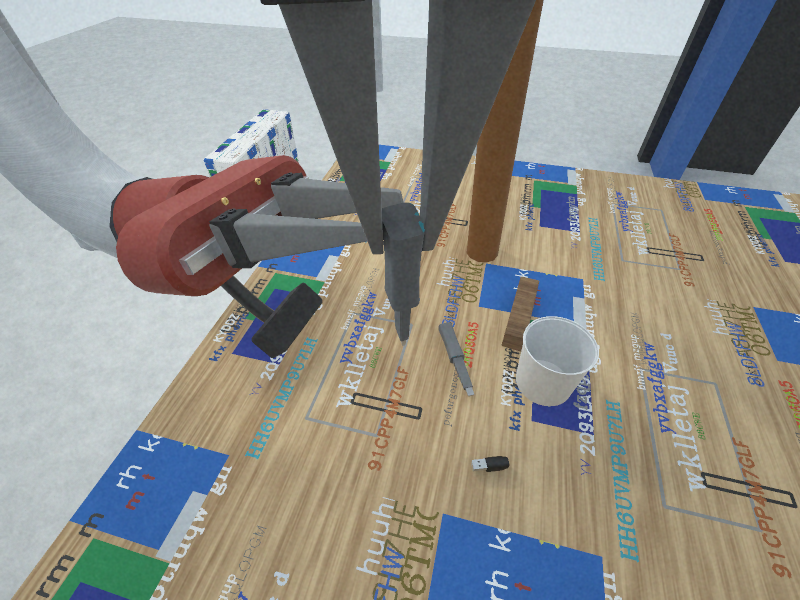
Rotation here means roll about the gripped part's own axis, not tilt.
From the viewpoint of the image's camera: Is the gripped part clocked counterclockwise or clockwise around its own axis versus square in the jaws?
Counterclockwise
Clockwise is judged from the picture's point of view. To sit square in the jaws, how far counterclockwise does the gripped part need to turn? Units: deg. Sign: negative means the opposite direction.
-14
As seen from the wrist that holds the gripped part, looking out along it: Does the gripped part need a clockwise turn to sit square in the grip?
Yes
